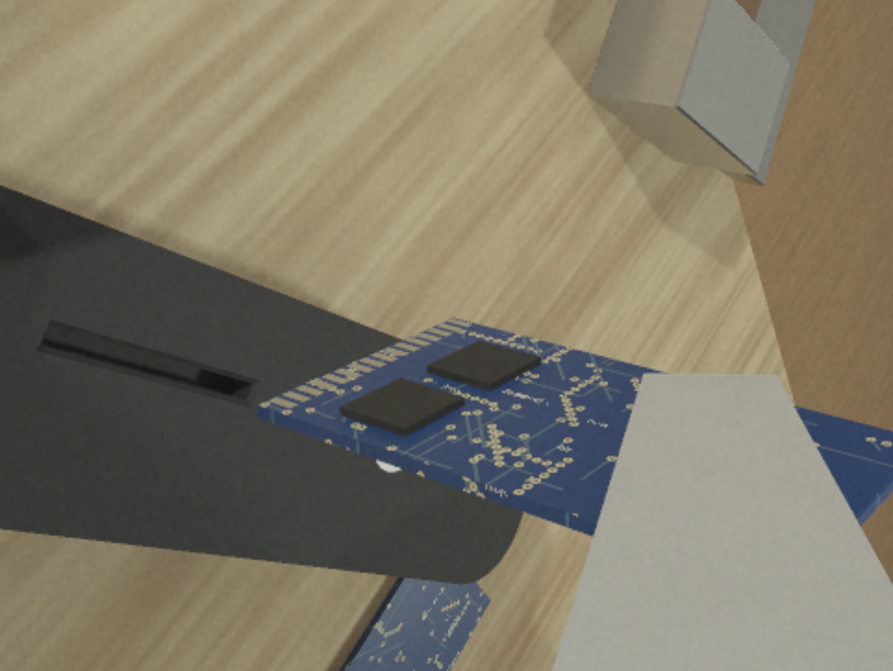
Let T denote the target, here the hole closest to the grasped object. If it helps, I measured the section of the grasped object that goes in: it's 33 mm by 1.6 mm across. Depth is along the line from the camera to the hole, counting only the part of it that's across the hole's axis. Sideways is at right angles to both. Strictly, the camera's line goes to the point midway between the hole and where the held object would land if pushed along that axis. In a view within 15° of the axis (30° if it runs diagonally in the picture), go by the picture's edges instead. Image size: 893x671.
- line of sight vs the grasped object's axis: 48°
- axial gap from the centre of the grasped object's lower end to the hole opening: 2.58 cm
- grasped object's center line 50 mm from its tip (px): (714, 468)
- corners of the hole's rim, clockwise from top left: (52, 326), (256, 384), (249, 401), (43, 346)

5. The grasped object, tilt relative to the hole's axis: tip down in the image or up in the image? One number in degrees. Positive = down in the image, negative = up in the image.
+1

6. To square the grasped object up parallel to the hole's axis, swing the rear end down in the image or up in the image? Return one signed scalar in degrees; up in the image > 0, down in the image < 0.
-1
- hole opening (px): (159, 367)
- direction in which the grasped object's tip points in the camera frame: [-0.84, -0.15, 0.53]
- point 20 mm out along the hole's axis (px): (266, 406)

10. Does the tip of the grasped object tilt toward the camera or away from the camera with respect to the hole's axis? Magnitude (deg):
away, 1°
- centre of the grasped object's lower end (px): (363, 363)

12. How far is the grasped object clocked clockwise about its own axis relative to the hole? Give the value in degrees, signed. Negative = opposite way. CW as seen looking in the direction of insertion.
-32

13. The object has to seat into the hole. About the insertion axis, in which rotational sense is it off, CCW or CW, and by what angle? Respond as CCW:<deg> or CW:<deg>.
CCW:32
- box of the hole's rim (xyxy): [43, 326, 256, 401]
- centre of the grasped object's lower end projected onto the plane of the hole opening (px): (223, 317)
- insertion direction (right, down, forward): [-0.84, -0.17, 0.51]
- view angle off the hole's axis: 41°

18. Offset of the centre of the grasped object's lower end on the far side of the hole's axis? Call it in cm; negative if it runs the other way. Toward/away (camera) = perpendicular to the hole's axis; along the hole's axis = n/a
+0.67
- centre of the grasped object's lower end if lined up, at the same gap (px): (300, 419)
